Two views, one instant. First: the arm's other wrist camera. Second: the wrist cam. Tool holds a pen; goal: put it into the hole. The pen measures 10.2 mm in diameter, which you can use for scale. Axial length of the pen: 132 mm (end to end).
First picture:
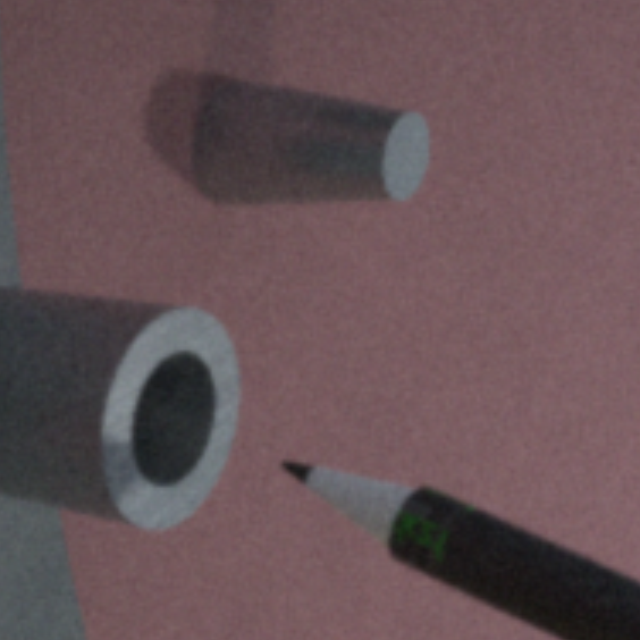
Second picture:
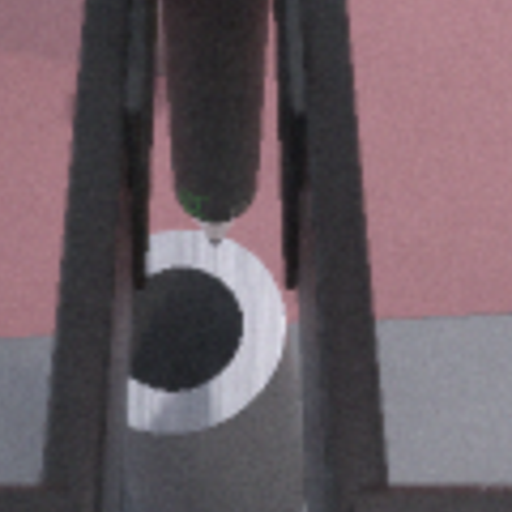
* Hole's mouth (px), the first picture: (175, 419)
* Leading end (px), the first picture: (283, 463)
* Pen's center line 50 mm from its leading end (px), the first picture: (595, 608)
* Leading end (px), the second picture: (215, 242)
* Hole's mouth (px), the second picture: (177, 327)
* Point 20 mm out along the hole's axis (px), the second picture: (156, 260)
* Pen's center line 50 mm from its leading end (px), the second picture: (215, 91)
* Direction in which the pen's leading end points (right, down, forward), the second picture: [0.00, 0.48, 0.88]
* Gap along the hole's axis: 0.0138 m
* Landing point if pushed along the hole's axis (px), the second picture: (226, 289)
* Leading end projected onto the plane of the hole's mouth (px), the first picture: (204, 448)

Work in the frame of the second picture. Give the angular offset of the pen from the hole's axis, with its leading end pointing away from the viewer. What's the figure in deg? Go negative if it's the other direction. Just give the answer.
+10

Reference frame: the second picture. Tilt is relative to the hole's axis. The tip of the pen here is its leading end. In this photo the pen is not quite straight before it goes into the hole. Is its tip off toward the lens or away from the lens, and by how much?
Away from the lens, 10°

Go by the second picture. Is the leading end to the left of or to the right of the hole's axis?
Right

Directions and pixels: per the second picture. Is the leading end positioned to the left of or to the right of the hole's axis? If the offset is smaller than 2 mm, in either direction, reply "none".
Right

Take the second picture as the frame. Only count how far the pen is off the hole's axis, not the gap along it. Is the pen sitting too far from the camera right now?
Yes

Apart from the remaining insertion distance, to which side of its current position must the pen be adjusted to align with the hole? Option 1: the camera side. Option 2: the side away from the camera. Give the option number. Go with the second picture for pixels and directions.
1

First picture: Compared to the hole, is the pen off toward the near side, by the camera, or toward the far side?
Toward the far side, 8.1 mm.

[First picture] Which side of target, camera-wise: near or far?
Far.
